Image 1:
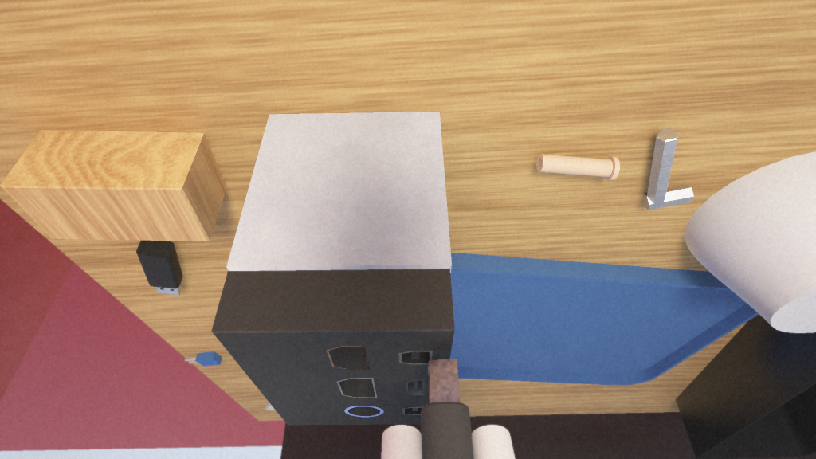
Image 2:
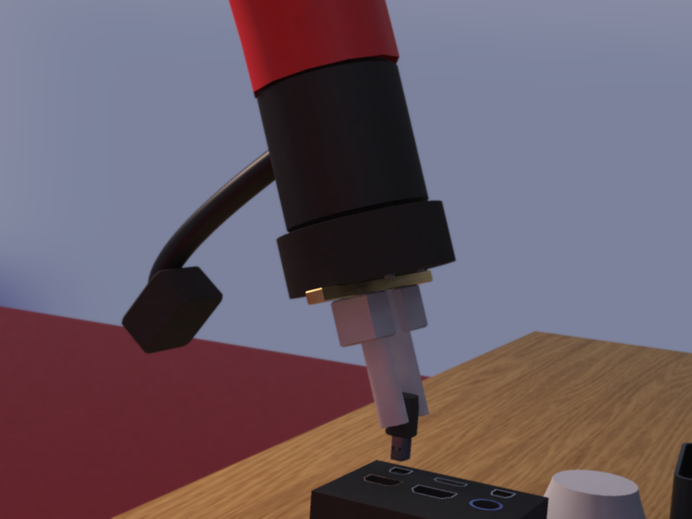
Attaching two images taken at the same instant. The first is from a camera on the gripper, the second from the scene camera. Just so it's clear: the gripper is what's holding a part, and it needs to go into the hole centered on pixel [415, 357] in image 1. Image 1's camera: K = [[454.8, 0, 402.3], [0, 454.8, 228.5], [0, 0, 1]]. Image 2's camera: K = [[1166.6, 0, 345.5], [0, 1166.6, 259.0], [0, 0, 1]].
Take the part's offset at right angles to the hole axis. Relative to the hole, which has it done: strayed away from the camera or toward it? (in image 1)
toward

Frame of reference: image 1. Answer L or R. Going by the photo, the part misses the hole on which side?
R
